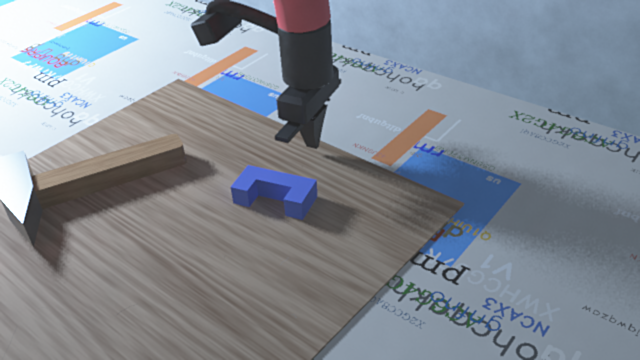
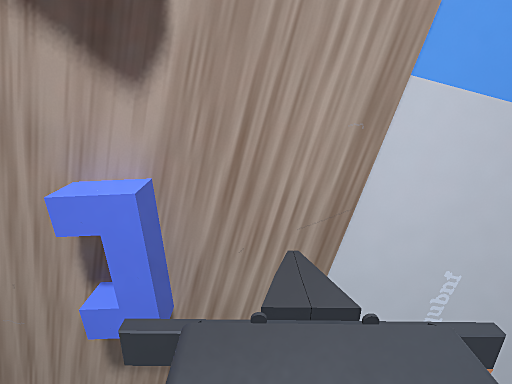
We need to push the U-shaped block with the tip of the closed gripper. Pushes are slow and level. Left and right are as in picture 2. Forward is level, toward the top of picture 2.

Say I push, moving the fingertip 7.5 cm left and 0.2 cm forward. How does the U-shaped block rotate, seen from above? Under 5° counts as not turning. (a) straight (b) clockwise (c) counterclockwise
a

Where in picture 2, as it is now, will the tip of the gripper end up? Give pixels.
[136, 258]
